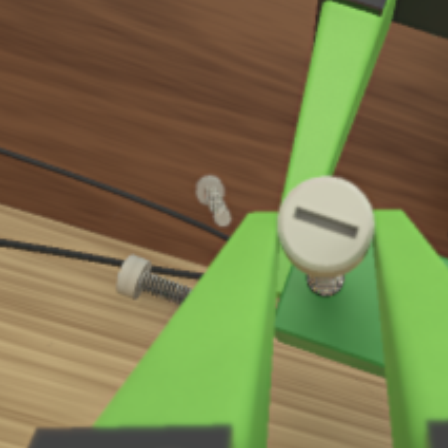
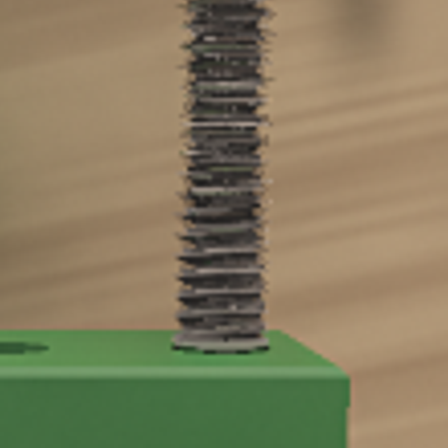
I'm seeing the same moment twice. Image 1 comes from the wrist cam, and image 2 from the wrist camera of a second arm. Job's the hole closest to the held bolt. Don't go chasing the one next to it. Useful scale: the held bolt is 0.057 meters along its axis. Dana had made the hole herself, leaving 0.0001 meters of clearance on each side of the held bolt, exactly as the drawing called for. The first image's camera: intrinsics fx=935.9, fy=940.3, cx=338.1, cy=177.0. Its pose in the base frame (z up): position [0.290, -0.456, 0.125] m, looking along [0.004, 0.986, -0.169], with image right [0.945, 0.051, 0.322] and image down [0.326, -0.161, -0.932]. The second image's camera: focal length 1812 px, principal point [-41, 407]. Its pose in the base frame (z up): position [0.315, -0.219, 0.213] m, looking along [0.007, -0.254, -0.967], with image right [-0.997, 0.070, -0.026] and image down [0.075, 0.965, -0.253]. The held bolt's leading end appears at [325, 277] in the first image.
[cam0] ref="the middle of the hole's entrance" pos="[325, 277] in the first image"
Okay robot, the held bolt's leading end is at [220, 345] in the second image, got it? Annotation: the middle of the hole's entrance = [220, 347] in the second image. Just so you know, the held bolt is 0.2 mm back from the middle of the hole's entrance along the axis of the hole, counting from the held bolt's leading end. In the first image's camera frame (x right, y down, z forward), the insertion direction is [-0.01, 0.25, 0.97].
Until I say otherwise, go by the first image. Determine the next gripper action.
It's lined up and straight, so slide it straight in.
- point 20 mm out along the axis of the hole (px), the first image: [325, 263]
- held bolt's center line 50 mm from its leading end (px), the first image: [325, 231]
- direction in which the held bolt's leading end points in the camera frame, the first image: [-0.01, 0.25, 0.97]
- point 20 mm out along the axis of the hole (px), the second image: [226, 100]
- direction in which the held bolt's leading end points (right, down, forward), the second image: [0.00, 0.99, 0.16]
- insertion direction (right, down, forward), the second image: [0.00, 0.99, 0.15]
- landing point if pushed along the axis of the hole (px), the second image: [220, 348]
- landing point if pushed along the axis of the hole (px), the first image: [325, 277]
